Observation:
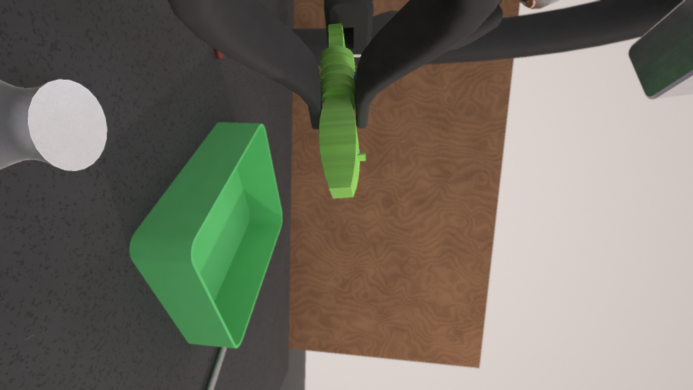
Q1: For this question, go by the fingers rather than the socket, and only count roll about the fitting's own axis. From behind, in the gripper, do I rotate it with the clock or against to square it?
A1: with

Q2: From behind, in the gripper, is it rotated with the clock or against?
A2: against

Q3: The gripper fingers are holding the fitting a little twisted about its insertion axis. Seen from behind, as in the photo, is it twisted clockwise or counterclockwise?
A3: Counterclockwise

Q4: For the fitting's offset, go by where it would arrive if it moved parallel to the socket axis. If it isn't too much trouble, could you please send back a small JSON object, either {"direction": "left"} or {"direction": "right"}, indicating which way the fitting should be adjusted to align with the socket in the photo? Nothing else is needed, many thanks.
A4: {"direction": "right"}

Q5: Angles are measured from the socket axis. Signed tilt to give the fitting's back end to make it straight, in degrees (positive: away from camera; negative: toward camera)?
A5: +5.3°

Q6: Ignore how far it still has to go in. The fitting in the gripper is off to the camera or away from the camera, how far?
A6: To the camera, 5.9 mm.

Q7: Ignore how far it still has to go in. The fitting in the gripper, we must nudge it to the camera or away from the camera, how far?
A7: Away from the camera, 5.9 mm.

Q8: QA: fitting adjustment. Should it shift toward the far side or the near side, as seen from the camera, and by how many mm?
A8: Far side, 5.9 mm
